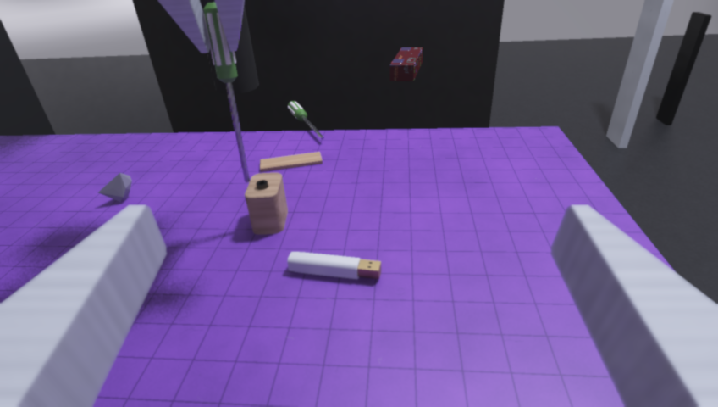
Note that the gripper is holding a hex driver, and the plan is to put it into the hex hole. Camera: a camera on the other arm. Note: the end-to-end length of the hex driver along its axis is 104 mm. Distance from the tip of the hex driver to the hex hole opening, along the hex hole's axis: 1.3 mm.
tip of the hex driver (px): [247, 181]

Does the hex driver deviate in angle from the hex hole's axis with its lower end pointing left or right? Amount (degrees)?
left, 2°

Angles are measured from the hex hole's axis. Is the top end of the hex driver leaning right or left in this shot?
Right.

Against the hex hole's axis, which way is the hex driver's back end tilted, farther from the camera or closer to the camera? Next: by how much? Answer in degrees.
farther, 6°

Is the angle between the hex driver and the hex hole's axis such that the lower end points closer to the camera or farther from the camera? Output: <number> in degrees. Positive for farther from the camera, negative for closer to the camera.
-6
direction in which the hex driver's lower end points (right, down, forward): [0.05, 0.89, 0.45]
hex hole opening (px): [261, 182]
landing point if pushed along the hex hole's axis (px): [247, 183]
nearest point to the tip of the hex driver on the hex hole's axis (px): [261, 180]

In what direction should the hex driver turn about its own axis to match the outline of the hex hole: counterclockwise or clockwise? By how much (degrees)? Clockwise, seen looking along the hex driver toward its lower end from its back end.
Hard to tell from this view: probably between 27° clockwise and 53° counterclockwise. I'd look again from closer, or from another side.
